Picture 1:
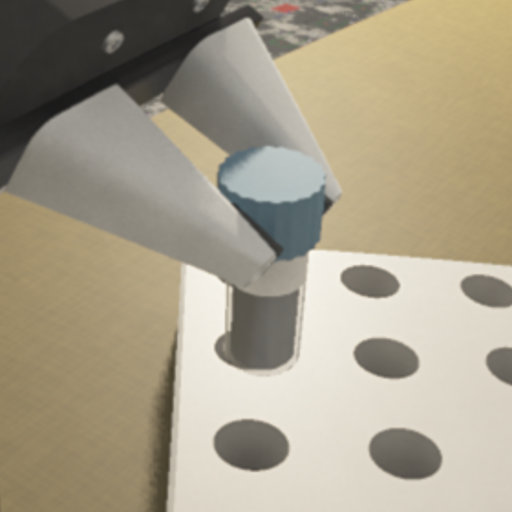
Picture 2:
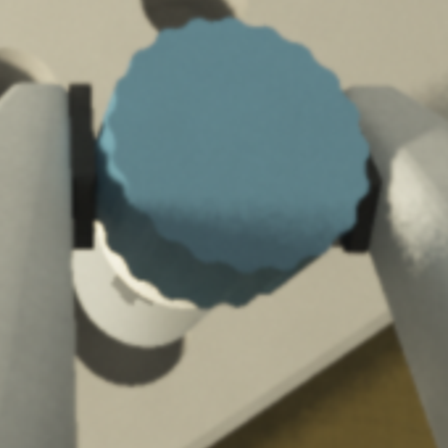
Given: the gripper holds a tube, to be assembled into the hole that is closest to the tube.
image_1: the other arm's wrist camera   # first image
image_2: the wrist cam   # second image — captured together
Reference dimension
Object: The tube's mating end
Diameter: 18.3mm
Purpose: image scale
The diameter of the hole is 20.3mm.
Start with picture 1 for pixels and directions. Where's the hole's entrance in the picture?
(251, 444)
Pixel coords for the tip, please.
(261, 353)
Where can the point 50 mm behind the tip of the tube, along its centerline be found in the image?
(271, 175)
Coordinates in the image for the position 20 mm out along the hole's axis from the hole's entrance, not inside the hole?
(258, 384)
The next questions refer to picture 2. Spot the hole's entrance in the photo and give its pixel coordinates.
(127, 314)
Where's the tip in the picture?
(140, 271)
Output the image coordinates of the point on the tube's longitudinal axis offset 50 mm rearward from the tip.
(236, 137)
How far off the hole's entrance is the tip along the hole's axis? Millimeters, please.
30 mm
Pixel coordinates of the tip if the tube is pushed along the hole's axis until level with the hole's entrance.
(126, 316)
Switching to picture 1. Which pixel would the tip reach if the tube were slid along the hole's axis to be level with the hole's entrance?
(251, 443)
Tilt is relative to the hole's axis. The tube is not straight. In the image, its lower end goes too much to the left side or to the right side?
right
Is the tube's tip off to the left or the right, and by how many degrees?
The right, 2°
